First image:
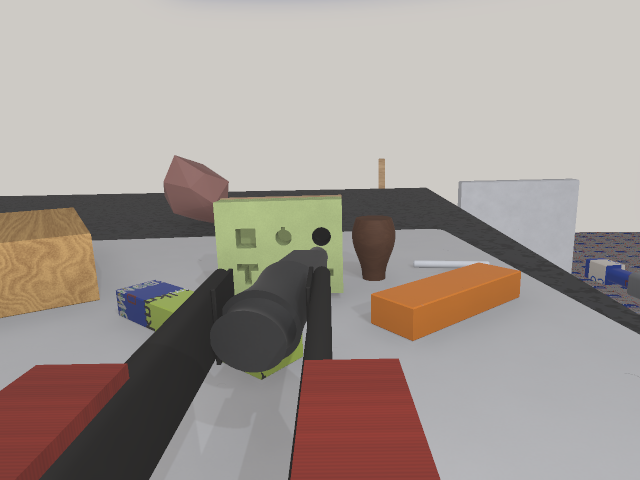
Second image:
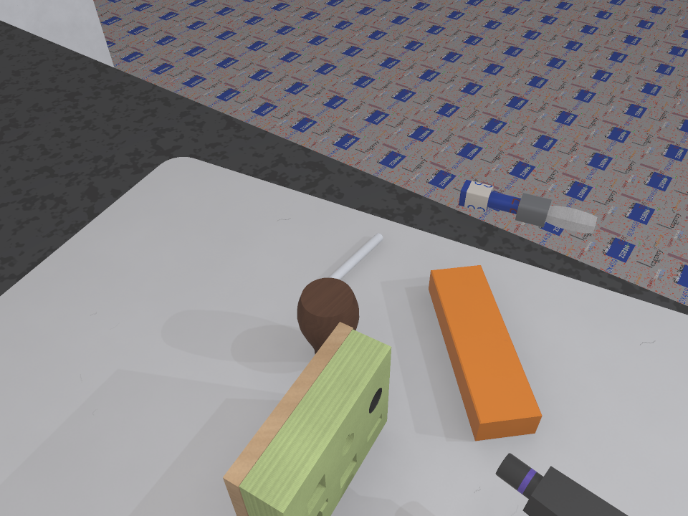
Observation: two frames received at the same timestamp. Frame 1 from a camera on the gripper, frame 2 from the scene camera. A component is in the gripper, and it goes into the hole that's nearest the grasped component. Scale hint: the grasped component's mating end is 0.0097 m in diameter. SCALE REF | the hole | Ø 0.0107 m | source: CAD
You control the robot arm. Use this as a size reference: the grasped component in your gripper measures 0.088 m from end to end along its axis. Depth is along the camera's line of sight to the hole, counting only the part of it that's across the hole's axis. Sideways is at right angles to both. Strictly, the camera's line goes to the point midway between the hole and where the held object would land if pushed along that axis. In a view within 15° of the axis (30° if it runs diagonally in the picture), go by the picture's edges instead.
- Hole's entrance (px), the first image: (321, 236)
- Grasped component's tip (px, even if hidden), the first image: (317, 256)
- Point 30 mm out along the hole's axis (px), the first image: (320, 247)
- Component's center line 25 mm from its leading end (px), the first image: (304, 272)
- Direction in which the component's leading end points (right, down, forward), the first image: [0.21, -0.22, 0.95]
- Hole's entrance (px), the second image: (375, 400)
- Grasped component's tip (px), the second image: (502, 463)
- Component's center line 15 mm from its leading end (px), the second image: (538, 489)
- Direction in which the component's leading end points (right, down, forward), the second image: [-0.75, -0.48, 0.46]
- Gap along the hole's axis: 53.9 mm
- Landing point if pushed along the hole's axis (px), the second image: (374, 400)
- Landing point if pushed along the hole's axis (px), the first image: (320, 235)

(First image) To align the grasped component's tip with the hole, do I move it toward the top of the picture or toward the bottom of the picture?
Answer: Down

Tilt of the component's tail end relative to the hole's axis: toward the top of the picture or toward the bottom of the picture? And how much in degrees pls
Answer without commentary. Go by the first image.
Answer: Down, 2°

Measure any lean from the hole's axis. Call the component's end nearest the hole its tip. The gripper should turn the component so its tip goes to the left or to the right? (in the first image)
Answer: So the tip goes to the left.

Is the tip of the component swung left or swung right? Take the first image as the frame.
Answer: It's swung right.

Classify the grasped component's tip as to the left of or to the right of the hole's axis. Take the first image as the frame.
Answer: Left

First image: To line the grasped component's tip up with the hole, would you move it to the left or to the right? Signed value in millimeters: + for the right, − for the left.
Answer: 0.7
